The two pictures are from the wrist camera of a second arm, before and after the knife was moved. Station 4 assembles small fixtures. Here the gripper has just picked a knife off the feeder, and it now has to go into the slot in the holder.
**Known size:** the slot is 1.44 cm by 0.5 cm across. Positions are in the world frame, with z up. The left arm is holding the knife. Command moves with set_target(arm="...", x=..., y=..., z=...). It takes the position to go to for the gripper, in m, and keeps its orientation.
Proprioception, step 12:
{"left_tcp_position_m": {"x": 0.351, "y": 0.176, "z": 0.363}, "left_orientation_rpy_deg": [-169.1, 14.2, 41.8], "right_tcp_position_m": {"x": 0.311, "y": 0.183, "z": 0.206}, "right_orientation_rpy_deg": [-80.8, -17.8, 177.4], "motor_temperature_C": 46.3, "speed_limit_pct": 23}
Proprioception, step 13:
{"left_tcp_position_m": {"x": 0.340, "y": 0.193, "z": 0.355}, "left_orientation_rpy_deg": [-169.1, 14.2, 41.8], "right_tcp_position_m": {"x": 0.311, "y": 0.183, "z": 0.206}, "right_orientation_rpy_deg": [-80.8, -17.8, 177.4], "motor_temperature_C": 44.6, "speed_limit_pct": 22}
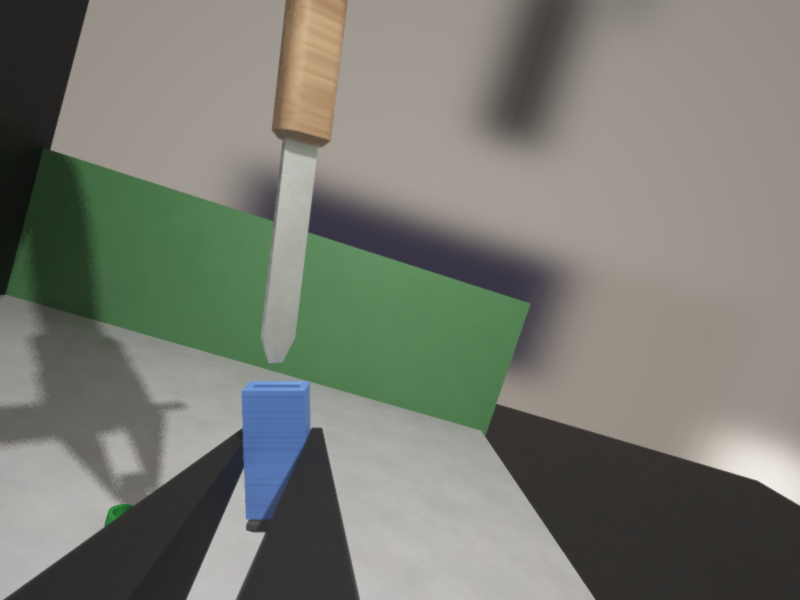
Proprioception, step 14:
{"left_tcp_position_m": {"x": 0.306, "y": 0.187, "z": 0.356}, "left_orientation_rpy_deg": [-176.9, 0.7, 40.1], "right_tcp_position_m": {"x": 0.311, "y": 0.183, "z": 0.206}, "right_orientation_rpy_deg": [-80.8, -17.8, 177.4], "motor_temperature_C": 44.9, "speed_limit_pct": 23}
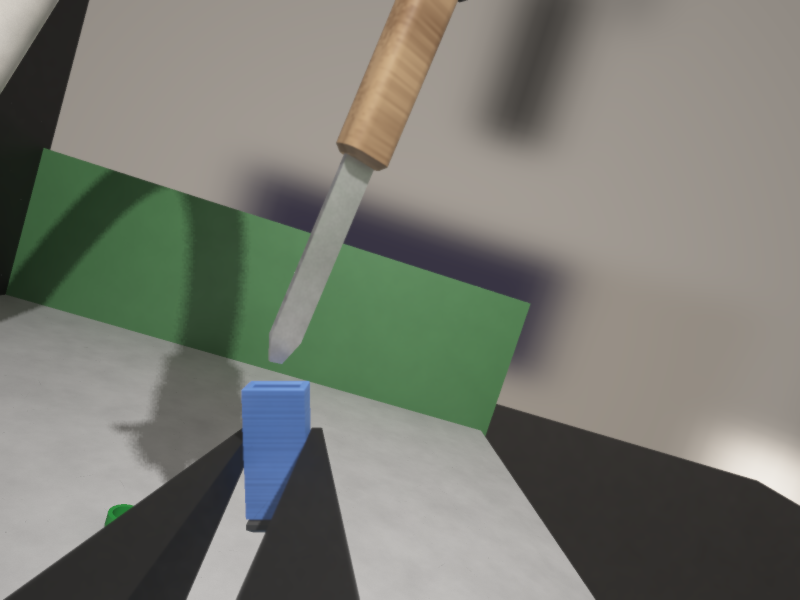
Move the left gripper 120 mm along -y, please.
set_target(arm="left", x=0.306, y=0.067, z=0.356)
